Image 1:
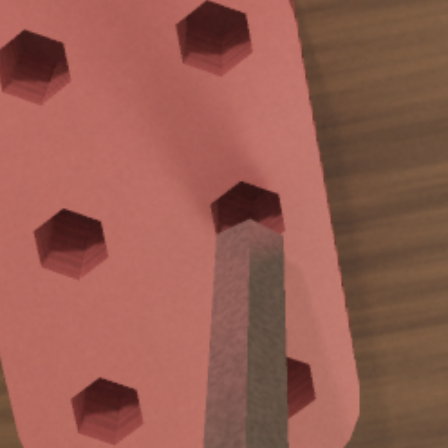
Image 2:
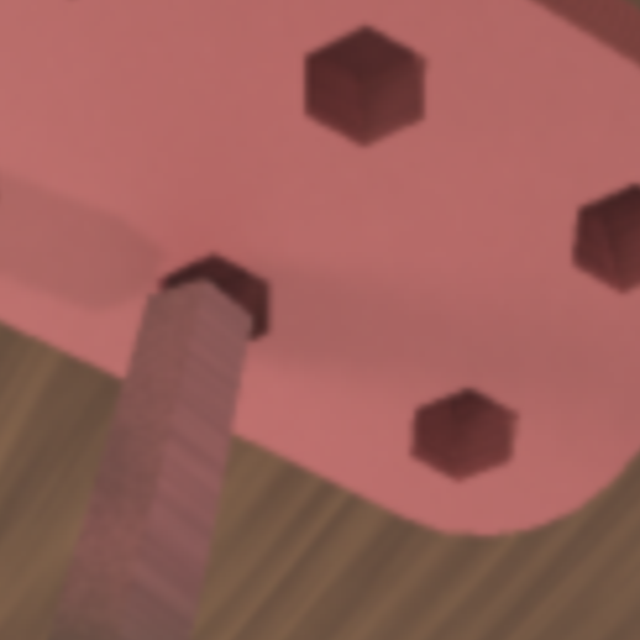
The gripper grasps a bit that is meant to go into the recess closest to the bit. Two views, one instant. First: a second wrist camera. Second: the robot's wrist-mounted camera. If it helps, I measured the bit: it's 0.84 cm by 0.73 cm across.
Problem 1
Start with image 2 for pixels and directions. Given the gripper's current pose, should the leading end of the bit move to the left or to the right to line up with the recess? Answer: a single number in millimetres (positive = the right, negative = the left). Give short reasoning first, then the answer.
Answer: Tip at (196, 328), recess at (213, 306)
Gap along the axis ≈ 3.6 mm
Pushed straight in, it lands at (198, 298)
Its miss has a component of 16.1 px to the left
Scale that way ≈ 14.18 px/mm
Offset = 16.1 / 14.18 = 1.1 mm
So: 1.1
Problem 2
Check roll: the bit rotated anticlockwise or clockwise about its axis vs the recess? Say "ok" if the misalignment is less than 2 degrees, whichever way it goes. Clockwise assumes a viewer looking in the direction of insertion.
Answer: Clockwise
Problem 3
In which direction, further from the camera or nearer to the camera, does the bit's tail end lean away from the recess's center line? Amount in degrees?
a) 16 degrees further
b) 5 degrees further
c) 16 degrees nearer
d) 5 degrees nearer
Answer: d
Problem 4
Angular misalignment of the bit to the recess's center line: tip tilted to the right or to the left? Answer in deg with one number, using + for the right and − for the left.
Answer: 4
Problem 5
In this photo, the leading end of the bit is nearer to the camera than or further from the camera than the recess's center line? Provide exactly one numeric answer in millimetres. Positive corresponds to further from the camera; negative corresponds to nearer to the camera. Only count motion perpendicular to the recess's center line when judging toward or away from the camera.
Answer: -0.6
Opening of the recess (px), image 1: (247, 217)
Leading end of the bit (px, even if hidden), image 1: (250, 247)
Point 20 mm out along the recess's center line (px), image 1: (250, 348)
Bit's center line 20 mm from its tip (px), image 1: (246, 410)
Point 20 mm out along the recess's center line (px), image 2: (200, 493)
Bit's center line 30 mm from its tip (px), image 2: (129, 605)
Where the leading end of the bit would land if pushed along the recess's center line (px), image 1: (249, 227)
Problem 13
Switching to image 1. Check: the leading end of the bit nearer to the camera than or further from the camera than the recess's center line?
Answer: Further
